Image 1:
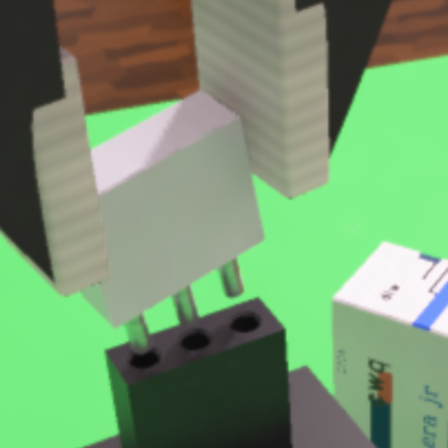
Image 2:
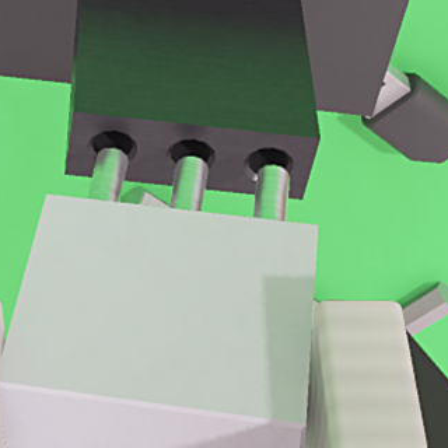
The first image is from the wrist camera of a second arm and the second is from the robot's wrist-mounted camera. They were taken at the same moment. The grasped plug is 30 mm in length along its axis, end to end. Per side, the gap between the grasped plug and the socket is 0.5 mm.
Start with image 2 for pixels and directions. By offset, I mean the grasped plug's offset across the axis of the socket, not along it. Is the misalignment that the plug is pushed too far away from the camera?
No

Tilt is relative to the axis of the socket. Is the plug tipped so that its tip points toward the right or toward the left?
Its tip points toward the right.

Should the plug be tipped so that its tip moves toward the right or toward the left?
Its tip should move toward the left.

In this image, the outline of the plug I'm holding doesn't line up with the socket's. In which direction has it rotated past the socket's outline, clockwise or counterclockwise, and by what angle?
Counterclockwise, 8°.

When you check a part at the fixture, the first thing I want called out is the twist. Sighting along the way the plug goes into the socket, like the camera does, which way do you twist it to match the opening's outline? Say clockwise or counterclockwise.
clockwise

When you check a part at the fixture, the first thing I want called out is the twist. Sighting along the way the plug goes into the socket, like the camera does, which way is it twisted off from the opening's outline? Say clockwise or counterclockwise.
counterclockwise
